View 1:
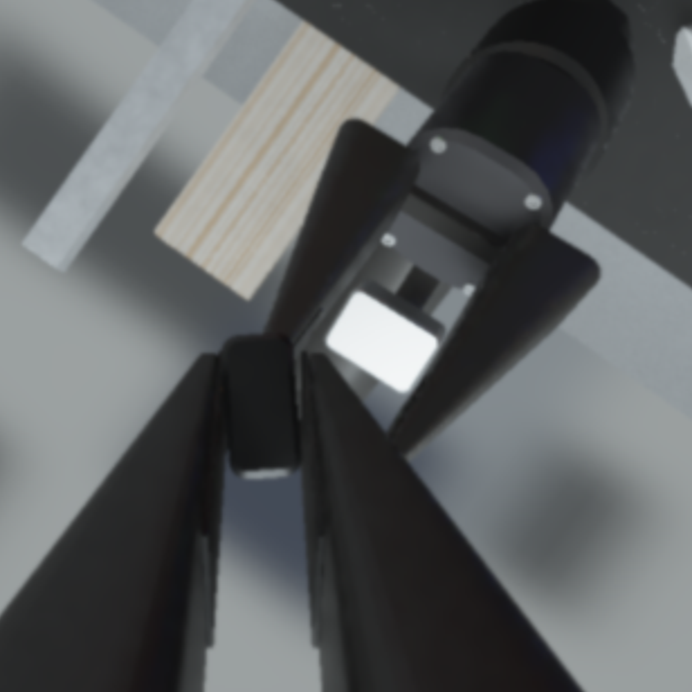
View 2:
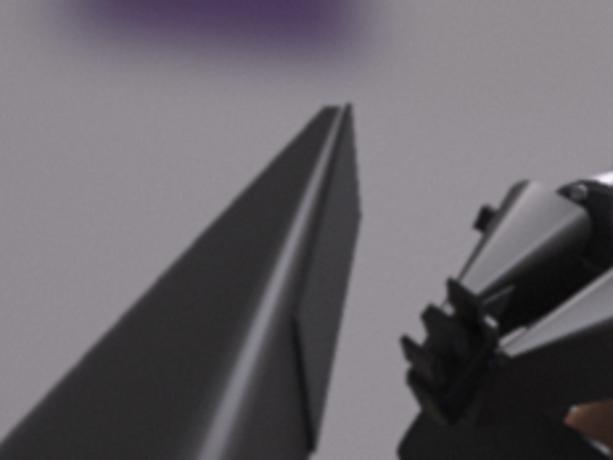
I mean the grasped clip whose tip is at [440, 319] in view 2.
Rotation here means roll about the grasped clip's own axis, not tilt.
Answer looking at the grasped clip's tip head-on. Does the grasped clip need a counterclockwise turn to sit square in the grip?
yes

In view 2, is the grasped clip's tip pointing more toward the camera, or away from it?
toward

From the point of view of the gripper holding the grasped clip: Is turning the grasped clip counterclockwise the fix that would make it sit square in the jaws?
no

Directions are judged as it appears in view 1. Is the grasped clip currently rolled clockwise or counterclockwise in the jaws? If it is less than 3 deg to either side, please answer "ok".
counterclockwise
